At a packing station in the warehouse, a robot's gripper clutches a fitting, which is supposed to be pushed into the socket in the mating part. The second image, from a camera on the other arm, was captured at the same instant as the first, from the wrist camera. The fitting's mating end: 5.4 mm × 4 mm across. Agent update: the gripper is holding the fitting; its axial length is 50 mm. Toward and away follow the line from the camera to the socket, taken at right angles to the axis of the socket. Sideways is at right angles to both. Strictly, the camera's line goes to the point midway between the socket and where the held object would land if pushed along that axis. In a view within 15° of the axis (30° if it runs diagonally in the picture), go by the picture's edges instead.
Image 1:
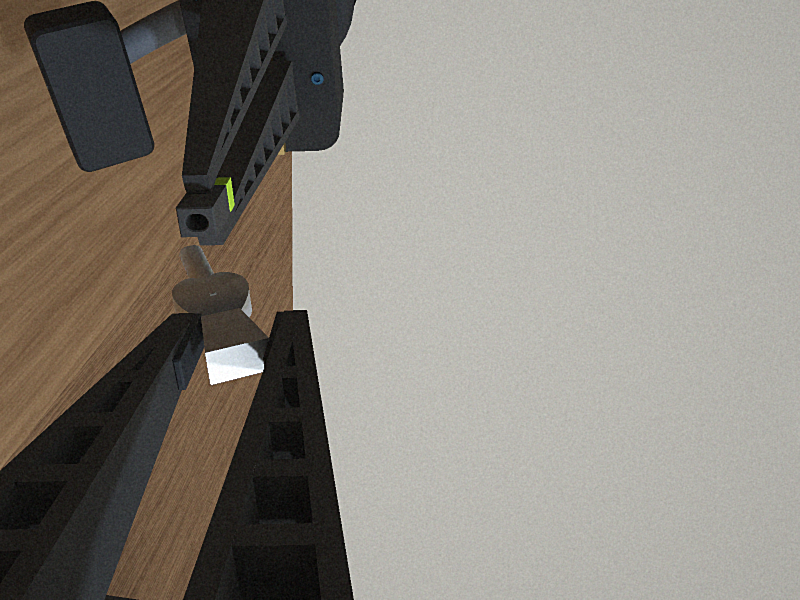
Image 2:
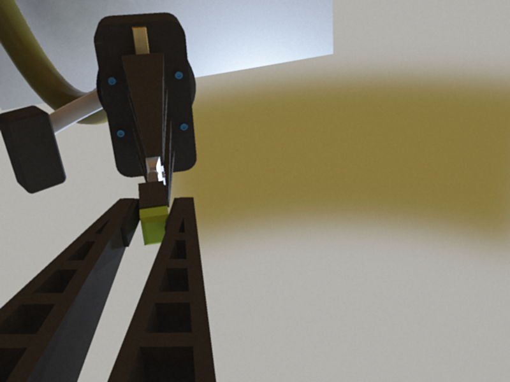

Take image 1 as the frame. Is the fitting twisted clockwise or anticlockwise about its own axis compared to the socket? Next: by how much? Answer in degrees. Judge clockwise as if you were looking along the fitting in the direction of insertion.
0°
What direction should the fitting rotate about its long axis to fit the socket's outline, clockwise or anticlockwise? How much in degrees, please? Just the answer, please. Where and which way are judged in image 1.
0°
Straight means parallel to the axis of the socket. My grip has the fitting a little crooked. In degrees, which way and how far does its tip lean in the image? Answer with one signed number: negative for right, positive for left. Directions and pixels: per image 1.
20°
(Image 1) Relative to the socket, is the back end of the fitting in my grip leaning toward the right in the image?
Yes
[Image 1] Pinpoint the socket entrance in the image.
(196, 222)
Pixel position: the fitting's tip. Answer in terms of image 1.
(190, 253)
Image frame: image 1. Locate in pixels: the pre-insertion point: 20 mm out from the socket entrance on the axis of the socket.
(175, 255)
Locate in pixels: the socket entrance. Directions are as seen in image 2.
(152, 194)
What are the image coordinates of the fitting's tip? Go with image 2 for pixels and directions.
(153, 178)
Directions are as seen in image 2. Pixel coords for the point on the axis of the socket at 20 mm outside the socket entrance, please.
(149, 168)
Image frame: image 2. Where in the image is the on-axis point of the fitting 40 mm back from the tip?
(155, 174)
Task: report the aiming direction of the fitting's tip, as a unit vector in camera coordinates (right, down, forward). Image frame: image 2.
[0.17, 0.07, -0.98]
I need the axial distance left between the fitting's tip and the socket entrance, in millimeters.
17.2 mm
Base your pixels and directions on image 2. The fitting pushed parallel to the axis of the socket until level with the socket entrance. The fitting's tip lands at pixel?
(155, 200)
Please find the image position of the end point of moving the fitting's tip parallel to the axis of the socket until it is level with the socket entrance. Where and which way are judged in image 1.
(207, 225)
